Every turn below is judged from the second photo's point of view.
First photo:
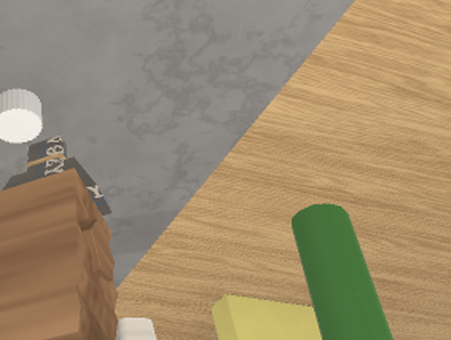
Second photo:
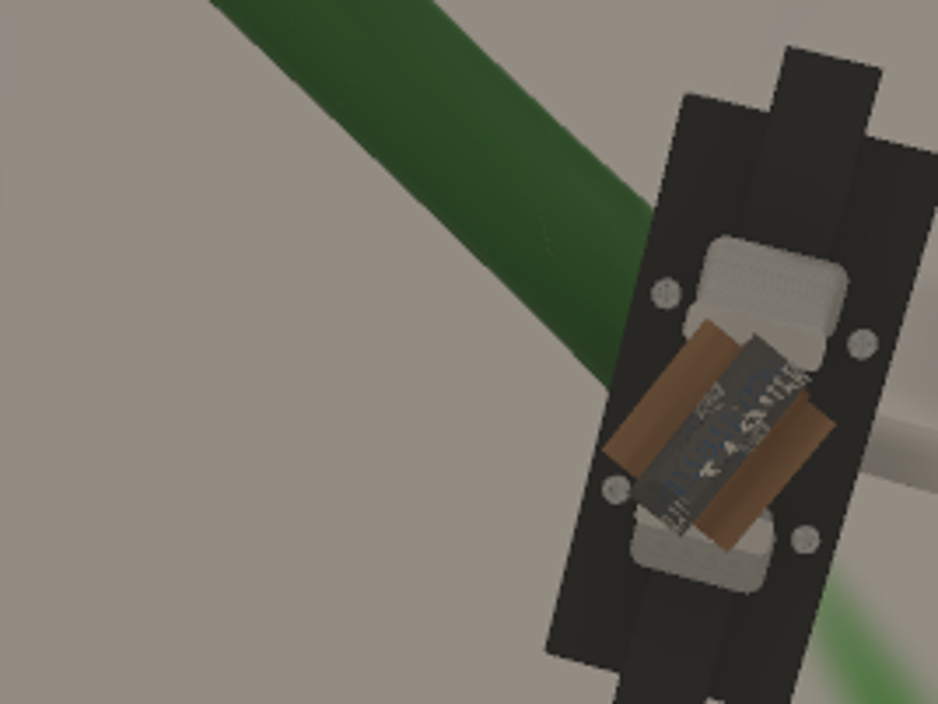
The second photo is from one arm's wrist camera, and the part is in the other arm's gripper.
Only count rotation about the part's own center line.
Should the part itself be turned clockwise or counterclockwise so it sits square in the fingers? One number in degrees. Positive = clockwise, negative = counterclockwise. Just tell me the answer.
-24.4
